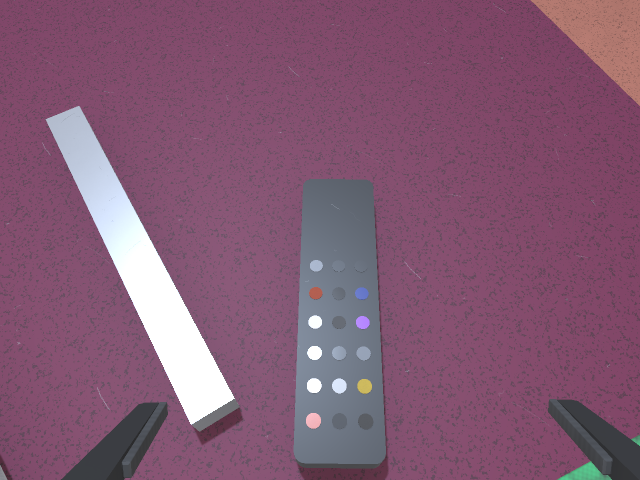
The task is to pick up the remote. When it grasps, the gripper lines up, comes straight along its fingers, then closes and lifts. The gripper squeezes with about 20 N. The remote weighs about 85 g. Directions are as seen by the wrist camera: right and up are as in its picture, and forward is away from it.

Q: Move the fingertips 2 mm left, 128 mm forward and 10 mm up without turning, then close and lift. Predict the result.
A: It's held firmly, and lifts cleanly.
